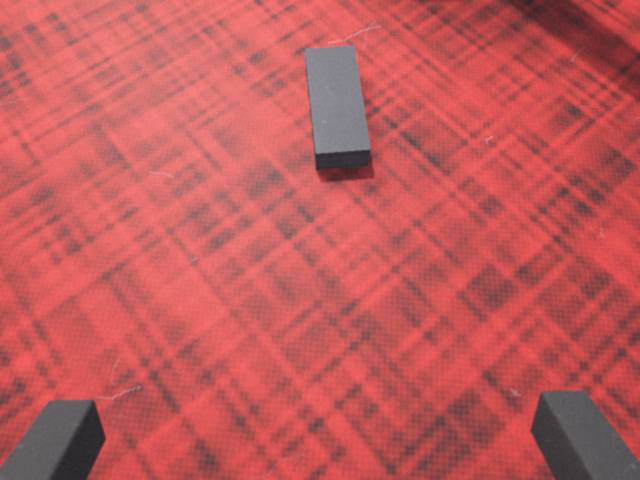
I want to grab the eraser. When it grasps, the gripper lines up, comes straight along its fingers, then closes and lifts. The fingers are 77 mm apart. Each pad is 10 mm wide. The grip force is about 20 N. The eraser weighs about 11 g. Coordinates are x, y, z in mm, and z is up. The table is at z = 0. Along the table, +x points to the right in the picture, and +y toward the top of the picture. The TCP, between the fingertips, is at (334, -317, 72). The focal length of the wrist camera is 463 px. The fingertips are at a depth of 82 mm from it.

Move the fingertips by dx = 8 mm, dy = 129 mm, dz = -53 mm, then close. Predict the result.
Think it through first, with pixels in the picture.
Open fingertips: (241, 71) and (437, 69)
Their height above the table: 20 mm
Way in: clear.
Between the pads: nothing. They close 5 mm to the side of it.
Answer: The fingers miss it, and close on air.
